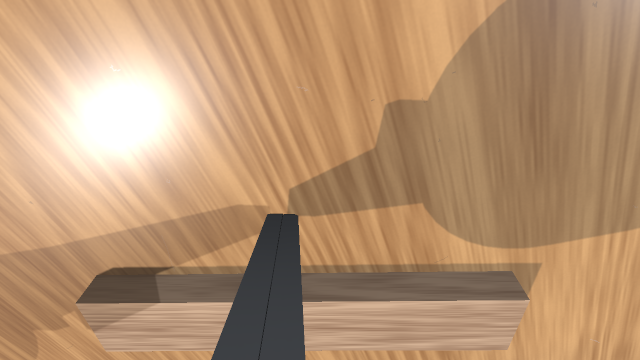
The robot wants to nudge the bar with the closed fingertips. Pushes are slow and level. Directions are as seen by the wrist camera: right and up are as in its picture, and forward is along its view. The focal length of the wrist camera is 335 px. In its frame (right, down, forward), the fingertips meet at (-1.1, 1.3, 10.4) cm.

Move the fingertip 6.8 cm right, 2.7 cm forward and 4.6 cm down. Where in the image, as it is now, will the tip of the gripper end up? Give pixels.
(465, 330)

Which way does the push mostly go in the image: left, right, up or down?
right

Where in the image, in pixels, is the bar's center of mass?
(301, 312)

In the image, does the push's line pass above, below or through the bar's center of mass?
Above it

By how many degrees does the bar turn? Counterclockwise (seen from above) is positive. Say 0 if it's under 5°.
-18
